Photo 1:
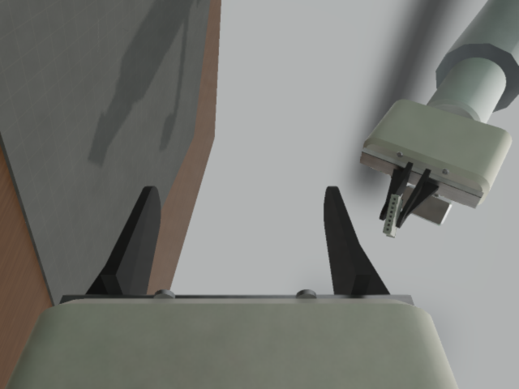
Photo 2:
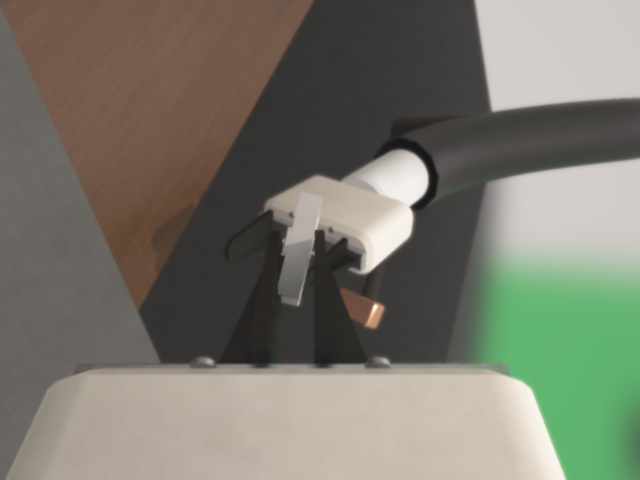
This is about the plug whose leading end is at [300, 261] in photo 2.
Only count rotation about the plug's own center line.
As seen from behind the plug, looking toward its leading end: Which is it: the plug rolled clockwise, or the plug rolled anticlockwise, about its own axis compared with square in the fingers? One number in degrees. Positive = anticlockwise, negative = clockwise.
-13
